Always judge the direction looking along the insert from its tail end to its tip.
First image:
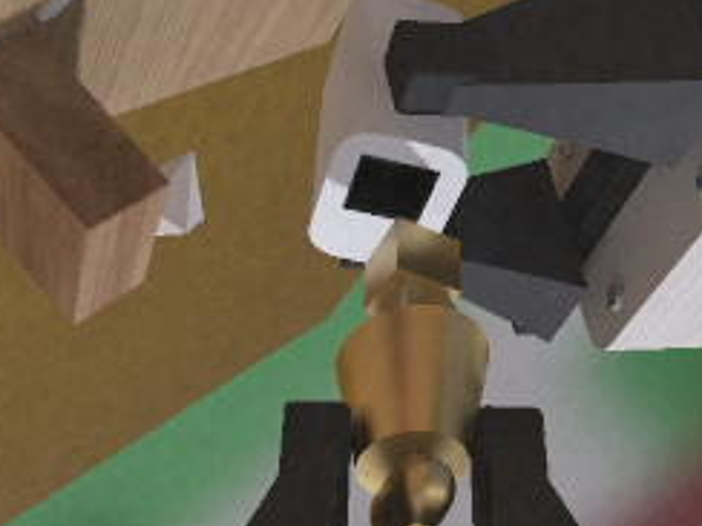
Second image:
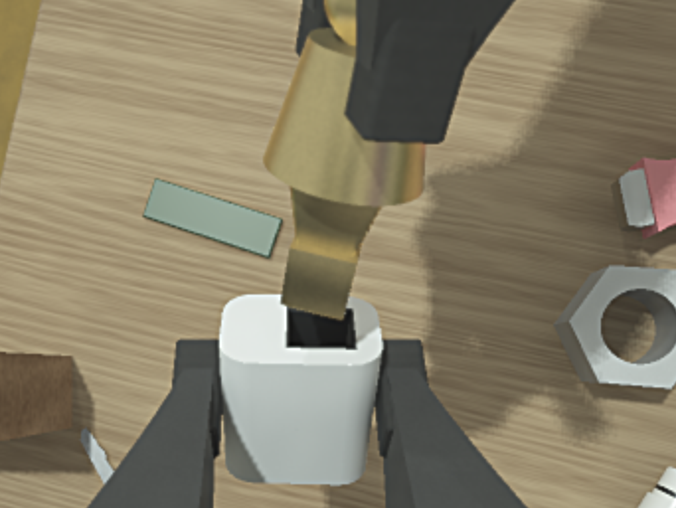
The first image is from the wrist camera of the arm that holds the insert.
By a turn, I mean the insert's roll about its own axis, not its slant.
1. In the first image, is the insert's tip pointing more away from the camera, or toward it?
away
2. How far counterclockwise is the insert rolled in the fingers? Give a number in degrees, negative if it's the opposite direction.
-26
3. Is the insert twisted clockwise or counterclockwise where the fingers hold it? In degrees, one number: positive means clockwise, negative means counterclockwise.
+26
